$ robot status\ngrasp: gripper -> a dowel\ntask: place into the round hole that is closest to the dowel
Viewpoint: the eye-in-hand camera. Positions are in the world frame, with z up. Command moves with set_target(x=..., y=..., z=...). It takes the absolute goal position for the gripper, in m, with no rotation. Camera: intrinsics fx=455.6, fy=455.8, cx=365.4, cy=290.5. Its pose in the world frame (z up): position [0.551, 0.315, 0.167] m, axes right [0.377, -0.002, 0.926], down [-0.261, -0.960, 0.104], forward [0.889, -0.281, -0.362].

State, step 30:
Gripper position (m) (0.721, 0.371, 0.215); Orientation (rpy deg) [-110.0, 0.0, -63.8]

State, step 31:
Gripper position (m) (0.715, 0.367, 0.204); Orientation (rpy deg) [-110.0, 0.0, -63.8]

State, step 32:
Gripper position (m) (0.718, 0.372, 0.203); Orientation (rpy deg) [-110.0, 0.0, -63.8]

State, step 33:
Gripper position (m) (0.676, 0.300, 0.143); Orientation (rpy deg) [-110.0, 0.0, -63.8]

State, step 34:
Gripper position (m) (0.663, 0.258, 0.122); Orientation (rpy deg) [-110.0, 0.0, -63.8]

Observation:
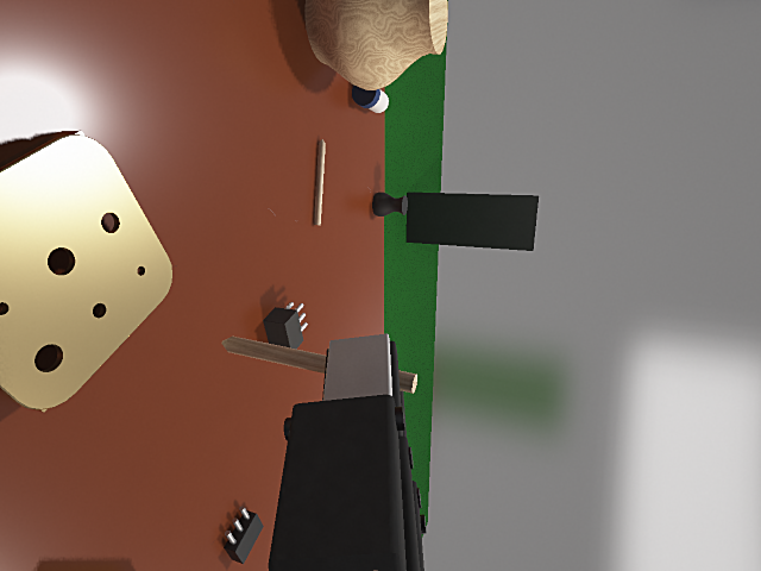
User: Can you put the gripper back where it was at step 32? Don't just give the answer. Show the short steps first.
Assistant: Now at (0.663, 0.258, 0.122)
Move by (0.055, 0.114, 0.081)
x: 0.663 + 0.055 = 0.718
y: 0.258 + 0.114 = 0.372
z: 0.122 + 0.081 = 0.203
Answer: set_target(x=0.718, y=0.372, z=0.203)
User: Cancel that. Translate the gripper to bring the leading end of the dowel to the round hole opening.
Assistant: set_target(x=0.667, y=0.260, z=0.063)
